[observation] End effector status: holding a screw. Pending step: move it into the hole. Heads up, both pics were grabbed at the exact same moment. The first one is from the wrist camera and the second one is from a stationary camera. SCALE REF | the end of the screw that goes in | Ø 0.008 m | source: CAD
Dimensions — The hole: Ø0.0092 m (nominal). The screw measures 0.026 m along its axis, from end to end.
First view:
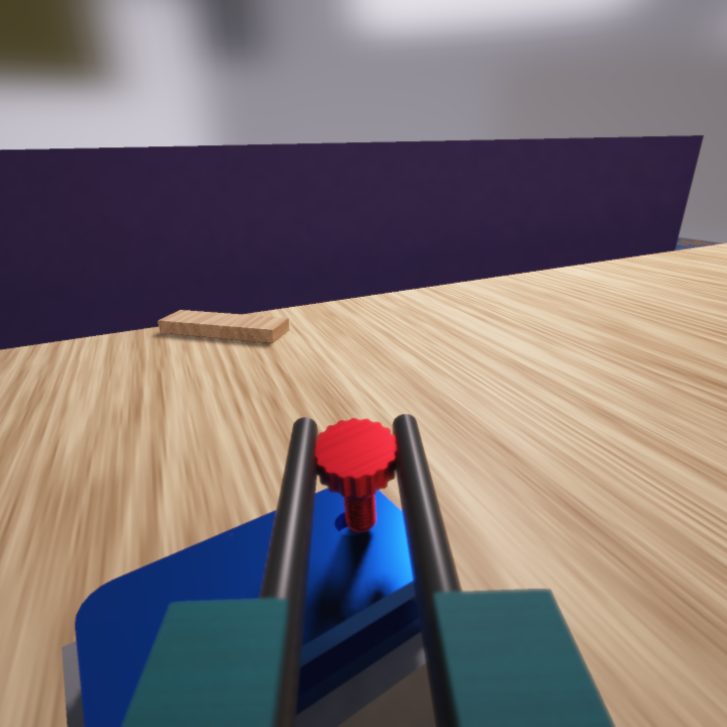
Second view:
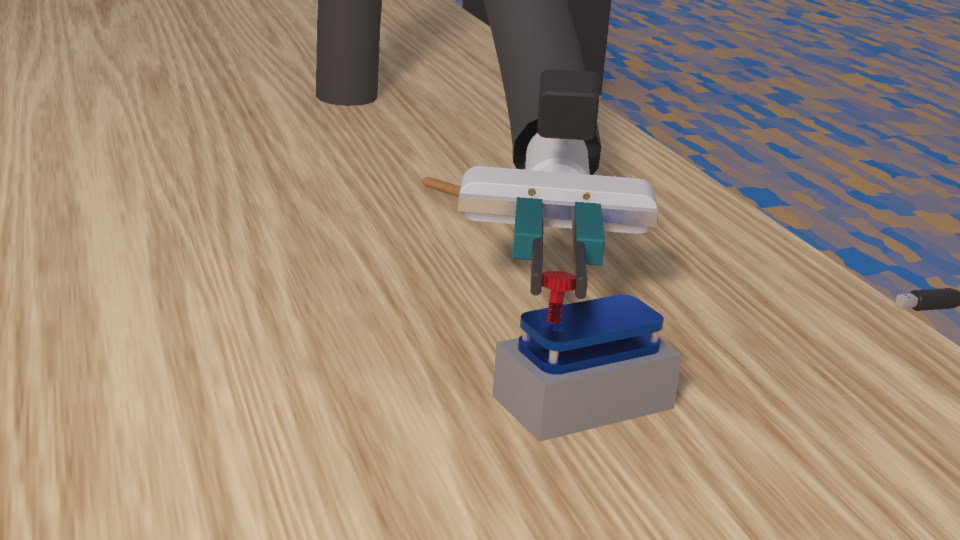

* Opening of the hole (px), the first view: (352, 522)
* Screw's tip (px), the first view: (361, 519)
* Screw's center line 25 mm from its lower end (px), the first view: (355, 449)
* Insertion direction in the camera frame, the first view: [0.03, 0.91, 0.41]
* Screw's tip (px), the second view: (553, 321)
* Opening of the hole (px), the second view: (557, 327)
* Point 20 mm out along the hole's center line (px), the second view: (560, 294)
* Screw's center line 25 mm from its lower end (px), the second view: (559, 277)
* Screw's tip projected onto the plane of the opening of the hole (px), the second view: (553, 325)
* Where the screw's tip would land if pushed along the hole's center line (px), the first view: (361, 527)

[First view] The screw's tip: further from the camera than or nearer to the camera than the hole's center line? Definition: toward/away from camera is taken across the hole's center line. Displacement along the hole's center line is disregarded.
Nearer

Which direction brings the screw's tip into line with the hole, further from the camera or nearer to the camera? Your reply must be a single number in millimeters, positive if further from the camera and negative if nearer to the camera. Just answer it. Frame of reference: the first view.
2

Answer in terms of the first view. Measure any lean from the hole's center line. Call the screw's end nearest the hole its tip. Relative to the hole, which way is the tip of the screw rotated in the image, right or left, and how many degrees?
Right, 2 degrees

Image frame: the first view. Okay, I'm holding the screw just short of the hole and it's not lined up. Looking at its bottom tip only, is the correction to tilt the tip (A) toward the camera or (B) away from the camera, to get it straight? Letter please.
A

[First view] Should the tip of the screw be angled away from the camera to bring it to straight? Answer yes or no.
no

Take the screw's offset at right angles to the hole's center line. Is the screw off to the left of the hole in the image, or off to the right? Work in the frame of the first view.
It's off to the right.

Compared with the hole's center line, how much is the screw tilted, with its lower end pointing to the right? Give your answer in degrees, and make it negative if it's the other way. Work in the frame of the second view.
-1

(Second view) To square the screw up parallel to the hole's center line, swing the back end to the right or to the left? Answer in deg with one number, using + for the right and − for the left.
-1
